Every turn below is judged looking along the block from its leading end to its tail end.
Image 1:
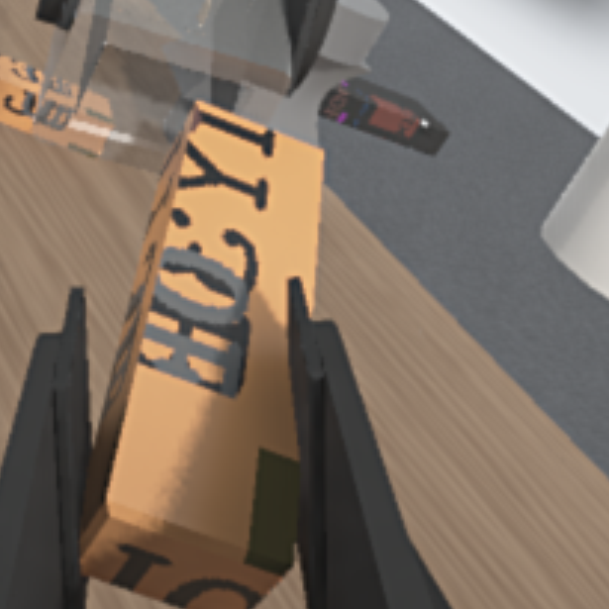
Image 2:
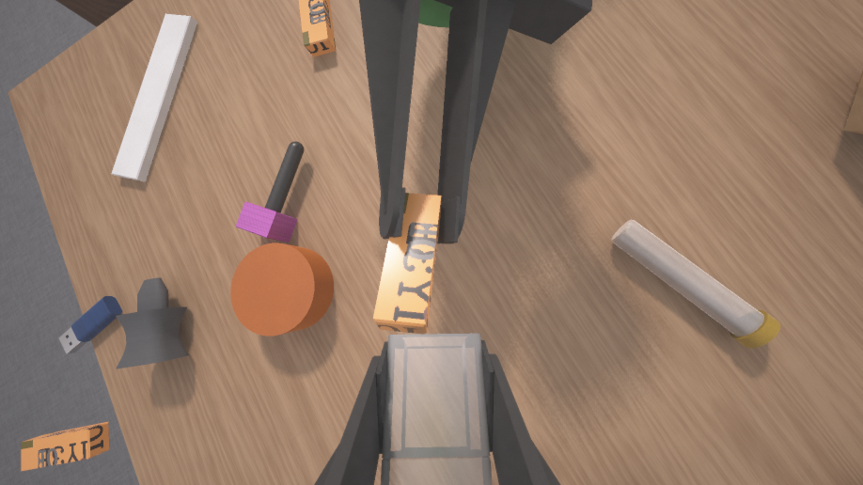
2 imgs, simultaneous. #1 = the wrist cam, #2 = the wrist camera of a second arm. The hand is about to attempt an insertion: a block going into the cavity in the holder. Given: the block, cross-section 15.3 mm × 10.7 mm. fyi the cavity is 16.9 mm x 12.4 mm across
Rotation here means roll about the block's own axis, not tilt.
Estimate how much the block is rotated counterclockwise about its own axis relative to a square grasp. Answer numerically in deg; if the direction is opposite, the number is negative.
22

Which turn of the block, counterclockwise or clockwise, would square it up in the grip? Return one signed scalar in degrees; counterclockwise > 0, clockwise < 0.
-22

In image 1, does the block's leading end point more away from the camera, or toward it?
Away
